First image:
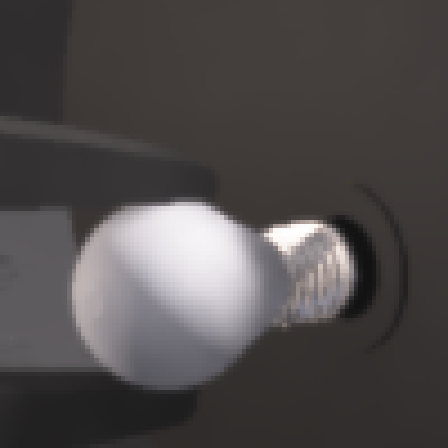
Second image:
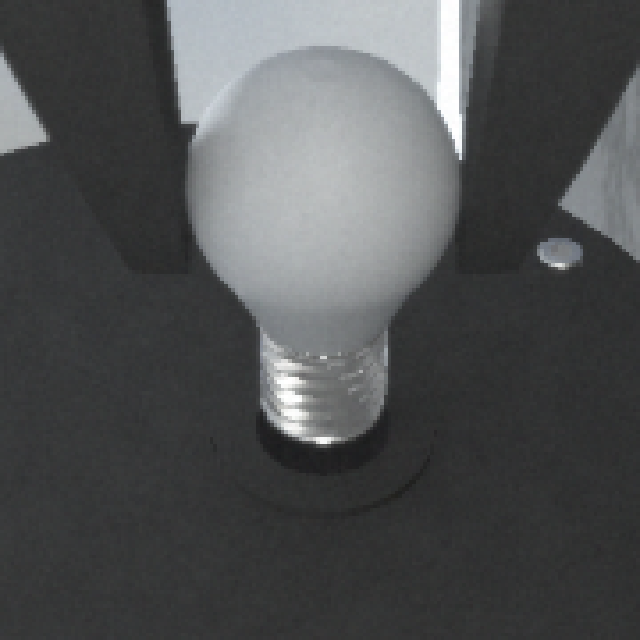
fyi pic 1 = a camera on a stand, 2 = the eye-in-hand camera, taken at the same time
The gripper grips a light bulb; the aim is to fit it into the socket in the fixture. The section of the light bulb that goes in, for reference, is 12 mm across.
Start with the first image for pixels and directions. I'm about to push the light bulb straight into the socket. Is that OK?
Yes. It's lined up and straight, so slide it straight in.
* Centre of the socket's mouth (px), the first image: [343, 267]
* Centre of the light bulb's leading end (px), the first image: [326, 270]
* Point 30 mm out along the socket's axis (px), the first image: [161, 293]
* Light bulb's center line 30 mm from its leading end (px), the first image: [143, 296]
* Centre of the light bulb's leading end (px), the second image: [323, 401]
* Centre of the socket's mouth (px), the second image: [323, 424]
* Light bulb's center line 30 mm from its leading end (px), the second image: [323, 148]
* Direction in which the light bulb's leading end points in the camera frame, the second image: [0.00, 0.75, 0.66]
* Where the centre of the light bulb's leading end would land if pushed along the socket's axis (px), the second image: [323, 423]
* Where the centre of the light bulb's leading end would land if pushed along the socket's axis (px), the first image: [344, 267]
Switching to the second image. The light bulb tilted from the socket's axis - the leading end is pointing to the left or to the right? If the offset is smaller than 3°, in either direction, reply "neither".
neither
